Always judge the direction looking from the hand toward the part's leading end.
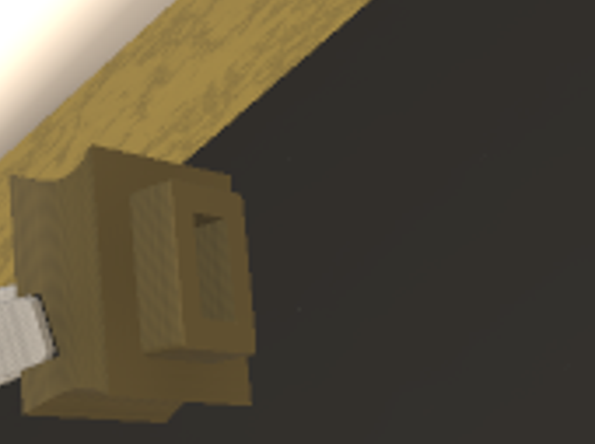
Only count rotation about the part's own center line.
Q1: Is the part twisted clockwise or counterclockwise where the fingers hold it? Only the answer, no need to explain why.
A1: Counterclockwise
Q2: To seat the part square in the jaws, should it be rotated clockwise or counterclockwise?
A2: Clockwise
